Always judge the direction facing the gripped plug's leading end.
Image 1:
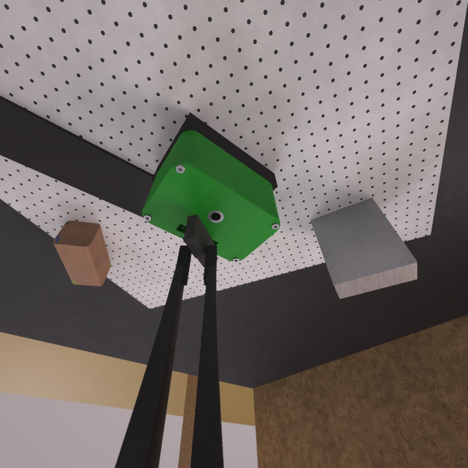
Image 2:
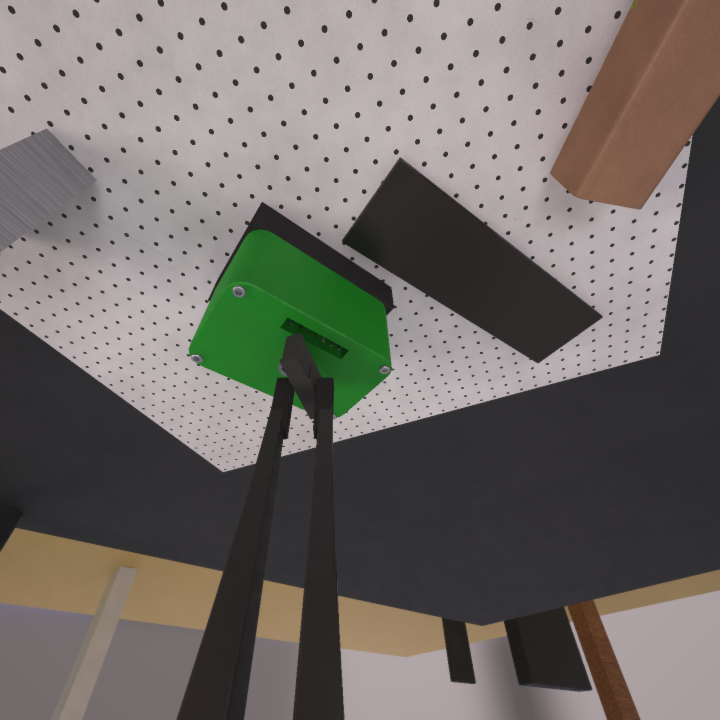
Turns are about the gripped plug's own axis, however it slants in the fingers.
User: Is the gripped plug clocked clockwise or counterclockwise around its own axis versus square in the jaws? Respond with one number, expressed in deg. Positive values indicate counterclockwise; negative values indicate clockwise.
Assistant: -18
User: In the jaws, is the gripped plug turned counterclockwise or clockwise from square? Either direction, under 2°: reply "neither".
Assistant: Clockwise
